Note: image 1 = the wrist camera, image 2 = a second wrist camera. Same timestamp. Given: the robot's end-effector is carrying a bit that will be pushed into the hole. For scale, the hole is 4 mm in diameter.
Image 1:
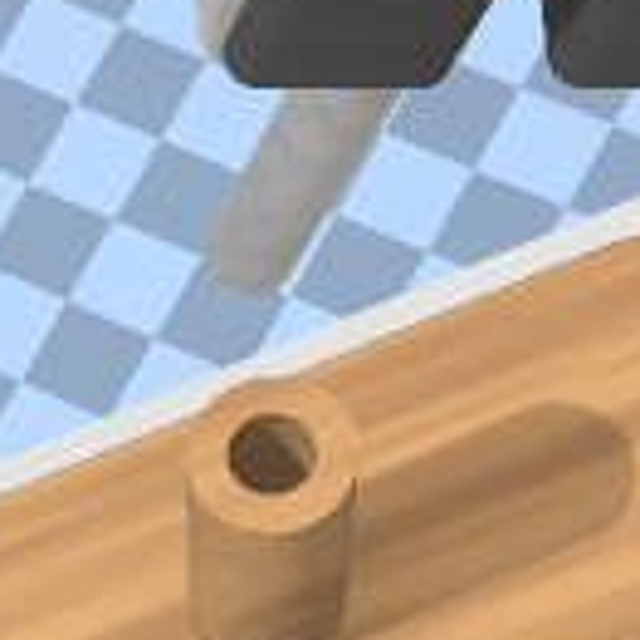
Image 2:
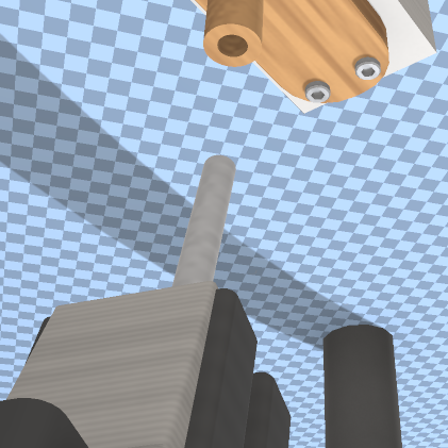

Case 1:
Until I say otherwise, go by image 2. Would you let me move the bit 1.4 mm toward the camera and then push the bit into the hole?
Not yet. Tilt the bit's rear end 5 degrees right and 13 degrees away from the camera, pivoting on its leading end. Then make that move, and slide it straight in.
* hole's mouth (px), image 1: (271, 453)
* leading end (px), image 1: (247, 256)
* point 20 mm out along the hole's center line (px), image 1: (277, 266)
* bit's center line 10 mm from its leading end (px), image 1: (315, 140)
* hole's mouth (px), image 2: (232, 45)
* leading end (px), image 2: (220, 165)
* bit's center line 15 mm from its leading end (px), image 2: (199, 254)
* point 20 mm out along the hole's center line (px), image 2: (224, 163)
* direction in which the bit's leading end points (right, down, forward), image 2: [0.00, -0.57, 0.82]
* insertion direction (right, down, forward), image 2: [-0.06, -0.75, 0.66]
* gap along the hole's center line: 19.3 mm
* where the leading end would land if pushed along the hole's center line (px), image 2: (228, 53)
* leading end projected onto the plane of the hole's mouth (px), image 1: (245, 438)
